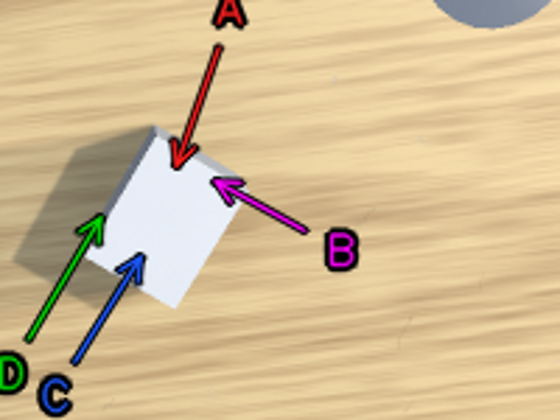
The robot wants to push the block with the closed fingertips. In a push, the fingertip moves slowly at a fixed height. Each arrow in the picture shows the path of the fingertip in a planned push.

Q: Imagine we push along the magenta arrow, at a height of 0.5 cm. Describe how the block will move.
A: It slides, and turns counterclockwise by about 35° (seen from above).

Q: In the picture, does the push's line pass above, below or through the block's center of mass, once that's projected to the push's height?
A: Above it

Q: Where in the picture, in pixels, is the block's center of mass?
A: (164, 213)

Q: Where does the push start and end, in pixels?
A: From (304, 230) to (216, 181)
